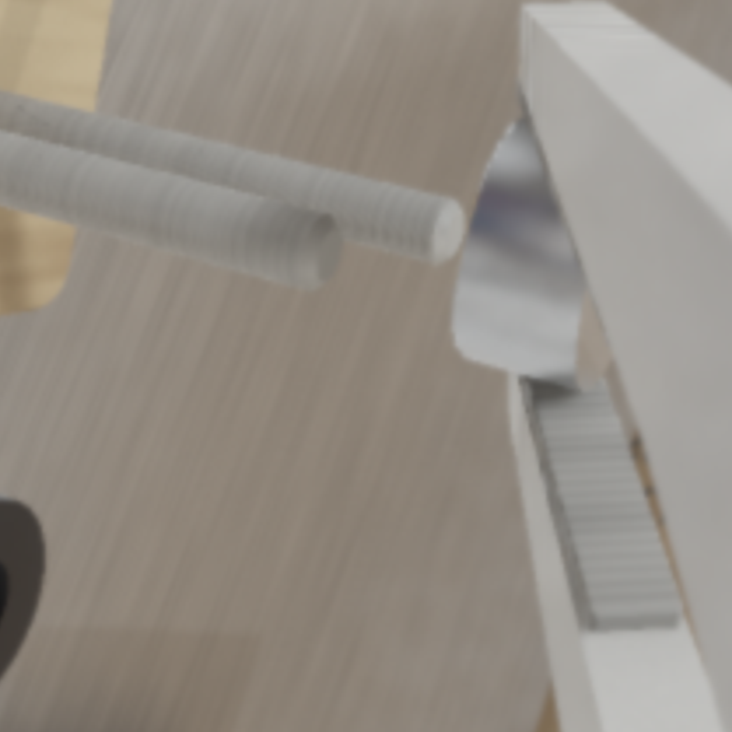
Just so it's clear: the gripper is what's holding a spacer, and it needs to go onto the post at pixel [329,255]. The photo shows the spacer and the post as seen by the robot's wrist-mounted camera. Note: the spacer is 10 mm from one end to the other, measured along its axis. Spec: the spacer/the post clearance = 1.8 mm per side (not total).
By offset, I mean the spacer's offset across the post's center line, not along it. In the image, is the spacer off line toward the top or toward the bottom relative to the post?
Toward the top

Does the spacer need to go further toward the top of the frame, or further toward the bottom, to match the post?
Further toward the bottom

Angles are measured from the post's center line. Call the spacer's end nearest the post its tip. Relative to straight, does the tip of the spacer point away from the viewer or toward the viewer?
toward

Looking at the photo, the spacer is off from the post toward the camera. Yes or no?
No
